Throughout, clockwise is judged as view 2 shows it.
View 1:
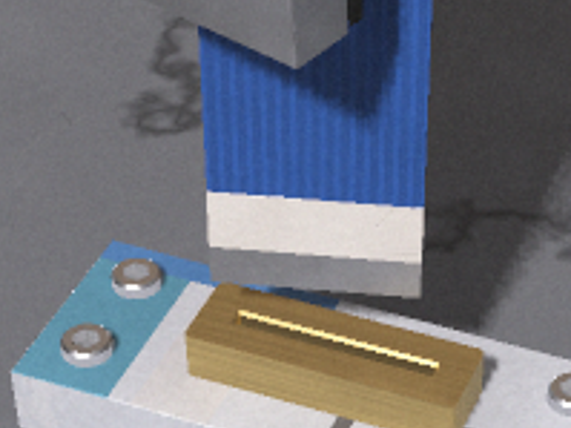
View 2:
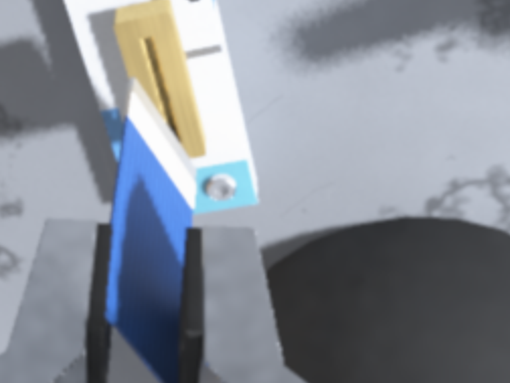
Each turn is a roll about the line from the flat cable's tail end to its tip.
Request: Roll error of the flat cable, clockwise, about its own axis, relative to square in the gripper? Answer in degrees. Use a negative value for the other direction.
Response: -32
